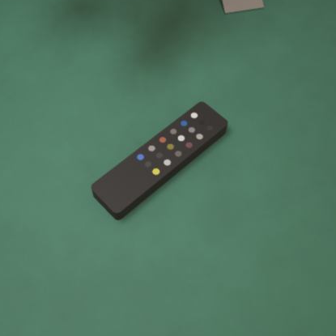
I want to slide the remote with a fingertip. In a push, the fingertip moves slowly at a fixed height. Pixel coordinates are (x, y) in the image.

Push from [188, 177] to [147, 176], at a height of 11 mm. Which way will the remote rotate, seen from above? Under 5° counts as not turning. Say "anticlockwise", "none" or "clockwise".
clockwise
